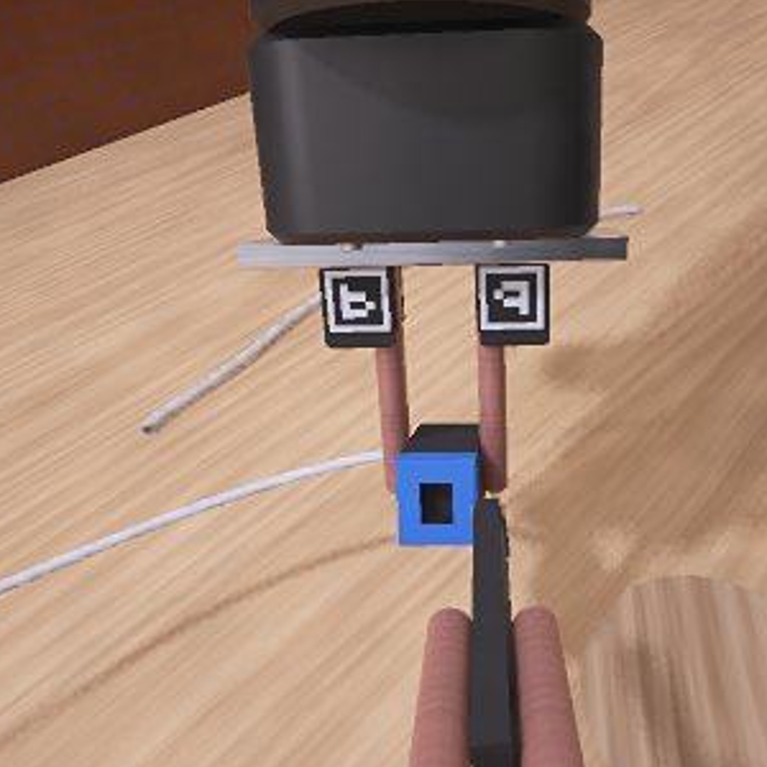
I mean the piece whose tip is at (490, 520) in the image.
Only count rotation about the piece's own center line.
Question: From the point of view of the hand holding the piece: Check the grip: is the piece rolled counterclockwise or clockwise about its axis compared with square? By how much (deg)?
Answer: Counterclockwise, 6°
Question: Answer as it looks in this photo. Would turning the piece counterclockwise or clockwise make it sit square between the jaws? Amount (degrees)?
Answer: Clockwise, 6°
